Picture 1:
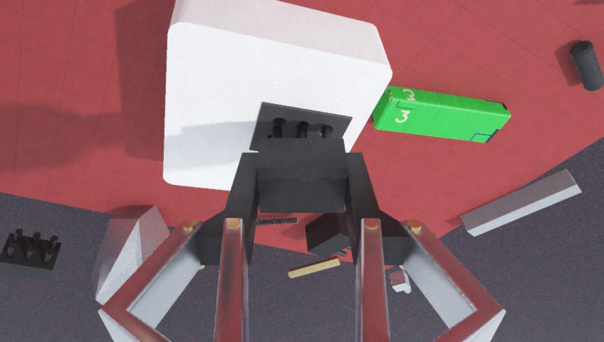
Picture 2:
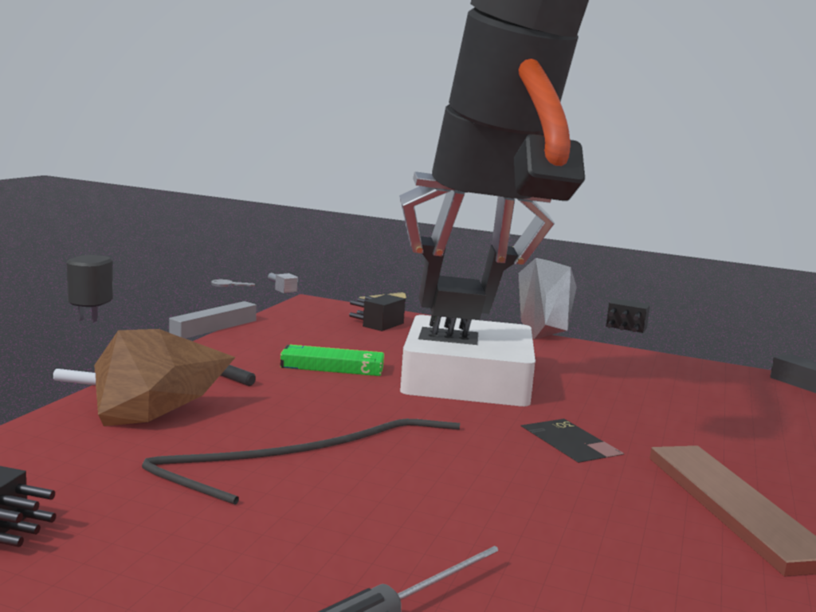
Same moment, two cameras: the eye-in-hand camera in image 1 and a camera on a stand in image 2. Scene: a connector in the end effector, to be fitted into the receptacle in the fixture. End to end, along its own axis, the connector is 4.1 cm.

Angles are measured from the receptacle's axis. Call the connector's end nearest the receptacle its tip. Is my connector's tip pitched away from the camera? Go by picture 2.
Yes.
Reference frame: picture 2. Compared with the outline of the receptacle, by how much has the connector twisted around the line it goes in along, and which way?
Anticlockwise, 16°.
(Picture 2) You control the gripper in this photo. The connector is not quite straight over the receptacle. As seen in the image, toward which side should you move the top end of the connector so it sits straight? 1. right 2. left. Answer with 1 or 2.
2
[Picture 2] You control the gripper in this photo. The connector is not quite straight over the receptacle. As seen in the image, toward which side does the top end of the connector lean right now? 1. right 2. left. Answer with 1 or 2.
1
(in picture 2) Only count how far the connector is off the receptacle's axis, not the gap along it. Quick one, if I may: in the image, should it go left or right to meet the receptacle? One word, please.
right
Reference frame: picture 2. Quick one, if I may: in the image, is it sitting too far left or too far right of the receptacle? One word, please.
left
